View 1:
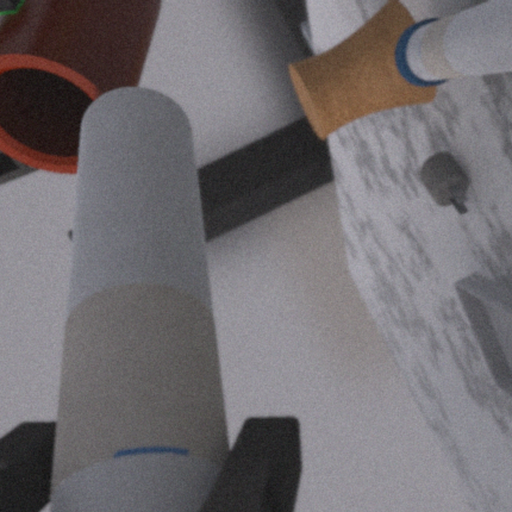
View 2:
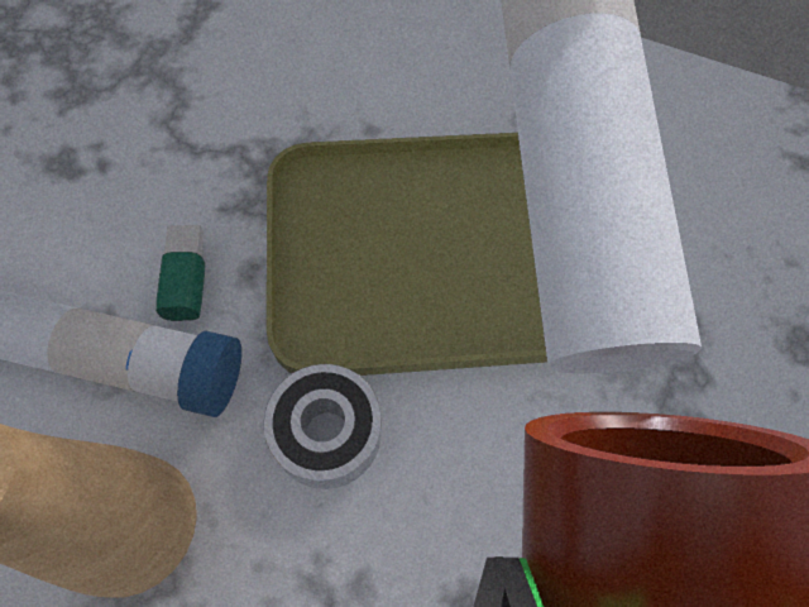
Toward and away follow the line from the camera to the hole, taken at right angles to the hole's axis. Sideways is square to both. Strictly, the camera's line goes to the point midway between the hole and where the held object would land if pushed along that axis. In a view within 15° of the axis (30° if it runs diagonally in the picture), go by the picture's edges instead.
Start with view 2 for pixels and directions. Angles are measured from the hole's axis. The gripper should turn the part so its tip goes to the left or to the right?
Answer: So the tip goes to the left.

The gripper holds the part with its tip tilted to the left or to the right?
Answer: The tip is tilted to the right.

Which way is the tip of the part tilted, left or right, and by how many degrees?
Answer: Right, 10 degrees

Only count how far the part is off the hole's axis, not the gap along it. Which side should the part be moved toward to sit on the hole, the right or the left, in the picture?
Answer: right

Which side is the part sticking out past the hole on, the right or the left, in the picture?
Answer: left

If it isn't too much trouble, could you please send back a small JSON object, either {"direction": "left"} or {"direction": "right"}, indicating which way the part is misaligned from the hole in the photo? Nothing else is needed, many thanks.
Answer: {"direction": "left"}

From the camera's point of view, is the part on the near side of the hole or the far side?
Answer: The far side.

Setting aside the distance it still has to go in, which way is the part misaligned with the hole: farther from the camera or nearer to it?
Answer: Farther

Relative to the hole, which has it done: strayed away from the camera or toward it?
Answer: away

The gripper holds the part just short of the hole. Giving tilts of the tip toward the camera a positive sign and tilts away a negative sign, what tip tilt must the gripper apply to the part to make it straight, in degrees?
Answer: -12°

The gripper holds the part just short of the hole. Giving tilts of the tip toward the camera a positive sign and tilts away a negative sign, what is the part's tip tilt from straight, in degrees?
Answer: +12°

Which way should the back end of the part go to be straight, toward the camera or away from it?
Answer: Toward the camera, by 12°.
